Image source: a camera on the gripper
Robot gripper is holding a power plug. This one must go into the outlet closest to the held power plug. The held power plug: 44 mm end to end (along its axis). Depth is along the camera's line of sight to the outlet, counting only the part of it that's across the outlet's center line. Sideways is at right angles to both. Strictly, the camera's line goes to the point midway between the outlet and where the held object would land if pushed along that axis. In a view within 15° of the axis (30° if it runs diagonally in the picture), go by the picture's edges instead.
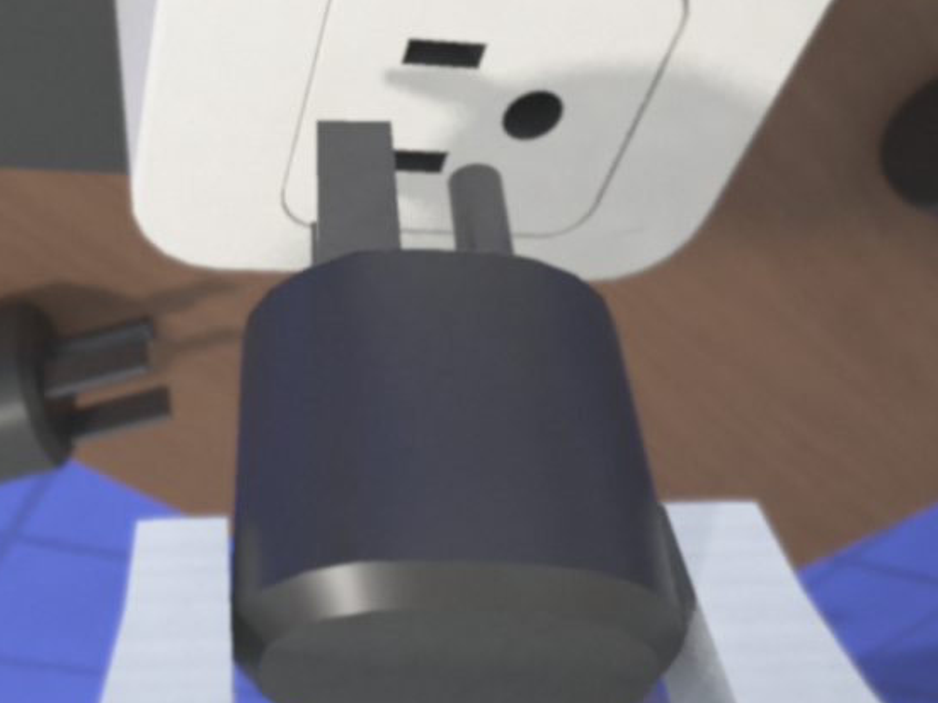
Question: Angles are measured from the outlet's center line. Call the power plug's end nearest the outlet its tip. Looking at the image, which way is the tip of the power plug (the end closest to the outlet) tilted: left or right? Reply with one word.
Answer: right

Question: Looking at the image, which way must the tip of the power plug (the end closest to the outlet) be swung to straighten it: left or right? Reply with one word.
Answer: left

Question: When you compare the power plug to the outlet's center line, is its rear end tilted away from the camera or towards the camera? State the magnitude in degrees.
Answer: away, 1°

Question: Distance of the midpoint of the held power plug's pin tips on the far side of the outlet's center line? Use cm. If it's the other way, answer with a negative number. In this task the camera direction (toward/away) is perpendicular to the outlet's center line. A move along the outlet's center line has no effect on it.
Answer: -0.51

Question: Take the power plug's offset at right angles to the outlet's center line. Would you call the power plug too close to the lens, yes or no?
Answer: Yes

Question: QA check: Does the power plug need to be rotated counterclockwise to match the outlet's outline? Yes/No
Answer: No

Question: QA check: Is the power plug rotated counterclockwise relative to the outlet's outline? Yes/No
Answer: Yes

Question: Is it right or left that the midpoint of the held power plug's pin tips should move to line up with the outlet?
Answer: right
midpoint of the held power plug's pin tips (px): [406, 177]
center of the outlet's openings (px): [476, 112]
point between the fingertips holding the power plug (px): [436, 532]
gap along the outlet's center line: 1.03 cm
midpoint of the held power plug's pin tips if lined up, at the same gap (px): [508, 180]
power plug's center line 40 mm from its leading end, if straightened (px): [557, 585]
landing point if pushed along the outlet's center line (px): [381, 108]
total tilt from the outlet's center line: 11°
